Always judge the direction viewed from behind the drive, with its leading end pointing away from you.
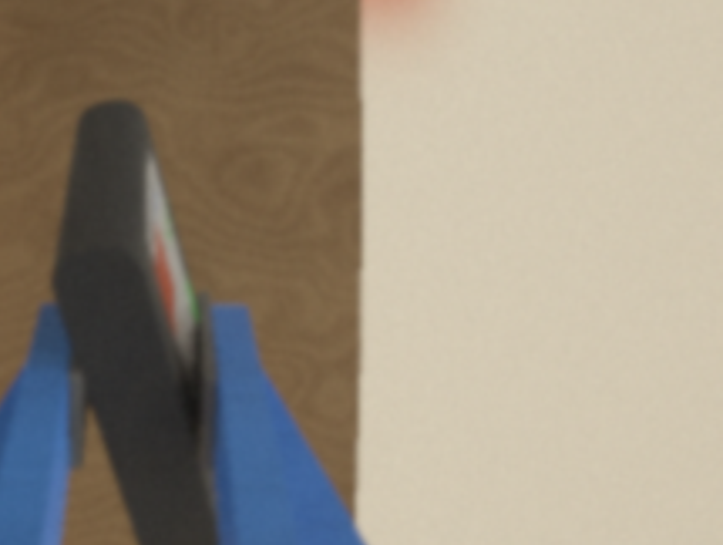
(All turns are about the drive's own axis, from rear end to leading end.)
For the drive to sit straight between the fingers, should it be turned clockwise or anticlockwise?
clockwise
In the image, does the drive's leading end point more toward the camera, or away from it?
away
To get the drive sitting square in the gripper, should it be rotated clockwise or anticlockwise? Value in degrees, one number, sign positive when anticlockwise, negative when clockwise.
-15
